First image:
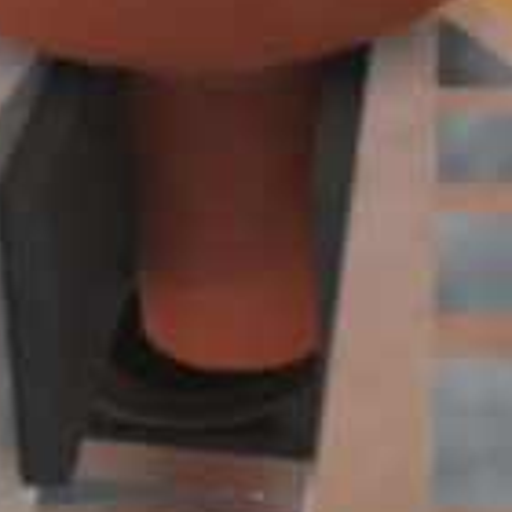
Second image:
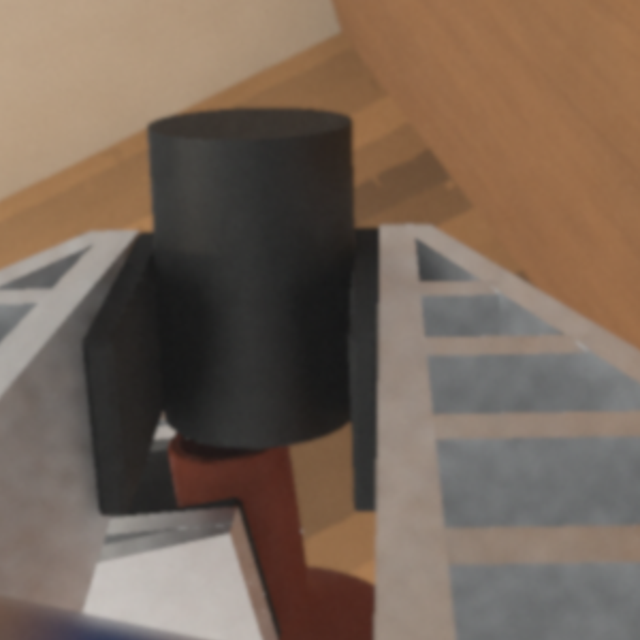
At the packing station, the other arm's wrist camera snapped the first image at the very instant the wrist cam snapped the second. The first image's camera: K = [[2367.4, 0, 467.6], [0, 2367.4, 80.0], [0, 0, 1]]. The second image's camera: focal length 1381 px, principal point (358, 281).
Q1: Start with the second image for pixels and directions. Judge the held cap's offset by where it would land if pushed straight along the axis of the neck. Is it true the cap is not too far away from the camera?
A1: Yes

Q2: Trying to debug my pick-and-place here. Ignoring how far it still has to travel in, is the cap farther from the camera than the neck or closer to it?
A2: Closer

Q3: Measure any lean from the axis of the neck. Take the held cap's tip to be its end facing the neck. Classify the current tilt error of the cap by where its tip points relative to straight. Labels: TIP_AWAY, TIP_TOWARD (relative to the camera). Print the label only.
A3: TIP_TOWARD

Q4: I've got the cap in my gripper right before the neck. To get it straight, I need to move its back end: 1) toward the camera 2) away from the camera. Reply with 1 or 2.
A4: 1

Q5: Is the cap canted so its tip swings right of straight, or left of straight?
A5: Left

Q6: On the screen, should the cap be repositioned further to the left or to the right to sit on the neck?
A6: It should be repositioned further to the left.

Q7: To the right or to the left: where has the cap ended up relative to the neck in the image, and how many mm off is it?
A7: To the right, 3 mm
